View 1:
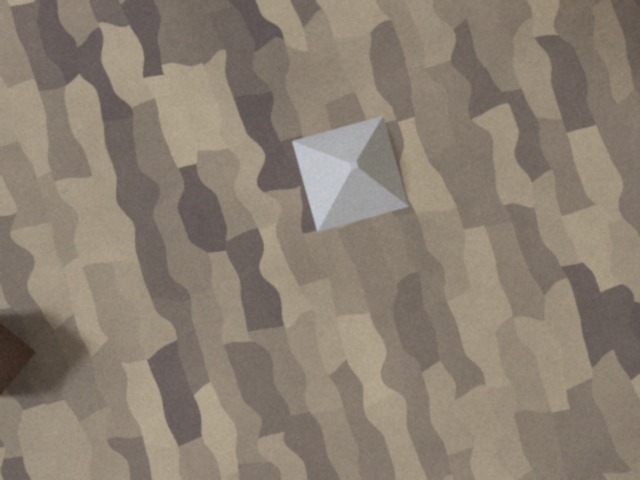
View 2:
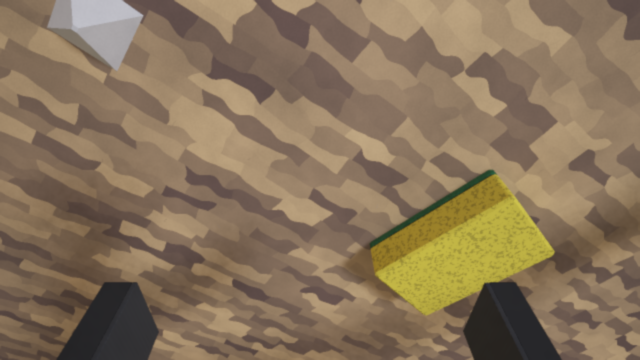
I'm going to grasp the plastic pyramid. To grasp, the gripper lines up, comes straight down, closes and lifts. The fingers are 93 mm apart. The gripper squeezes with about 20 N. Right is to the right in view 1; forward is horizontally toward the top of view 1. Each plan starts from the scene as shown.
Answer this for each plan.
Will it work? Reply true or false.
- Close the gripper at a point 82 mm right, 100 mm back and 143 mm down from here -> false
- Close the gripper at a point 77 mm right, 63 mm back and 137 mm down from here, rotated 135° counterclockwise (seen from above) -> false
